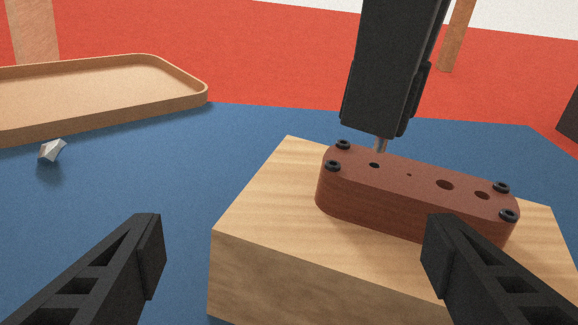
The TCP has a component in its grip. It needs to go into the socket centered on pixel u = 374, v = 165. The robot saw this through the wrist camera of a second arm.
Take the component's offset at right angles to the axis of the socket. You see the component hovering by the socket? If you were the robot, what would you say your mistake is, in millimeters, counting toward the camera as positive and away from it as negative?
+36.7 mm
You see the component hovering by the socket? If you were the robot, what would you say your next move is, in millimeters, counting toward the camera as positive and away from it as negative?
-36.7 mm
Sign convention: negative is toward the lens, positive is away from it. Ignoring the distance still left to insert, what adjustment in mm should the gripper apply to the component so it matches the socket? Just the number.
36.7
